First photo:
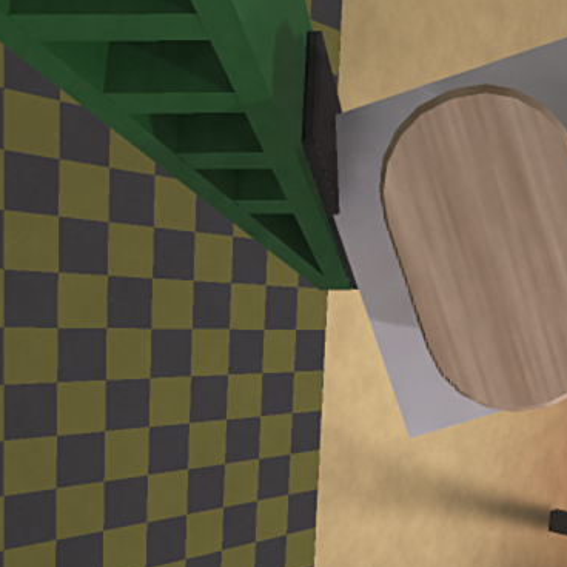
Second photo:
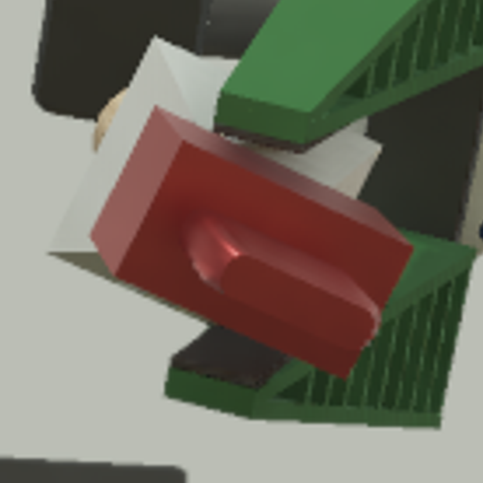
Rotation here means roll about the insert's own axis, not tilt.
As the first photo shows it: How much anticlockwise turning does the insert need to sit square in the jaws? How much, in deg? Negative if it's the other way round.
-17
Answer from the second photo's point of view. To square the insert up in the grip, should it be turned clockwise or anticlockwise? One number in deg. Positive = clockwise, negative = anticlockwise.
-17
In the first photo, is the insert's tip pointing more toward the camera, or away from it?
Away
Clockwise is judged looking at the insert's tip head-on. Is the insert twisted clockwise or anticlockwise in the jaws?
Clockwise
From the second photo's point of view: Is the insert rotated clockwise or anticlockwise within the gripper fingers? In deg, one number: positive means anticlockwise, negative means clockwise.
-17
